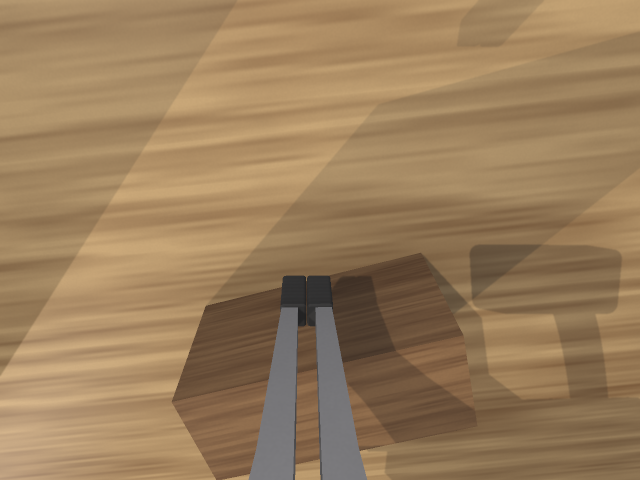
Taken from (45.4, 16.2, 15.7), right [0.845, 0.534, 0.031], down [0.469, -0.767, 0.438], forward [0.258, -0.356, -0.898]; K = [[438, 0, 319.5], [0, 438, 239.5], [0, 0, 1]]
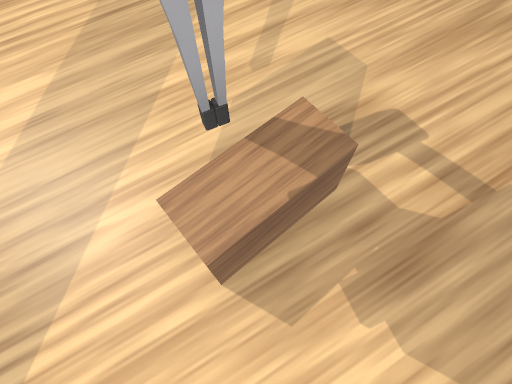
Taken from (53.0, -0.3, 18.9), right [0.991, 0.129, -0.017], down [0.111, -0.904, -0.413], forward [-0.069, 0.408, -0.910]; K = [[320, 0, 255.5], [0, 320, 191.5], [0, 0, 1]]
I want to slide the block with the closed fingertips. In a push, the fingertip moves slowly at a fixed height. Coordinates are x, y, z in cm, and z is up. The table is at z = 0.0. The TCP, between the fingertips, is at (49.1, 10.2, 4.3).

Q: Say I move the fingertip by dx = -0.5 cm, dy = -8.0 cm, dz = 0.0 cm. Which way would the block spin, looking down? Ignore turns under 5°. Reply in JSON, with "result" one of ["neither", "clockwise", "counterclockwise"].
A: {"result": "counterclockwise"}

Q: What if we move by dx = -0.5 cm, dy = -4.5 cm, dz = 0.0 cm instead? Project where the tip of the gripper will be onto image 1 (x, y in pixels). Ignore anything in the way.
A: (226, 375)

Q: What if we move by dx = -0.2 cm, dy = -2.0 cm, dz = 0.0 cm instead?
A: (270, 327)

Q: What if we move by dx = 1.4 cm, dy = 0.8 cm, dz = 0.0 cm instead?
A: (359, 288)

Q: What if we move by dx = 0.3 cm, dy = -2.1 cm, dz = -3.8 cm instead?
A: (284, 275)
